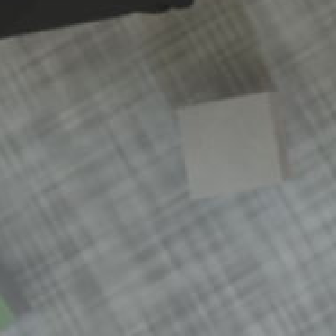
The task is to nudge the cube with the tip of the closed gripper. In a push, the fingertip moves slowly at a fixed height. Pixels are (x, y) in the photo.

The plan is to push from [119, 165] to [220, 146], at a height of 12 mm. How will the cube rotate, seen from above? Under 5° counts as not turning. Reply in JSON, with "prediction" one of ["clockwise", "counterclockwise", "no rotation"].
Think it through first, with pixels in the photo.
In the photo, it goes mostly right.
The center of mass is at [236, 143].
The push's line passes through the center of mass.
Pushing right, through the center of mass, slides it with almost no turn.
Answer: {"prediction": "no rotation"}
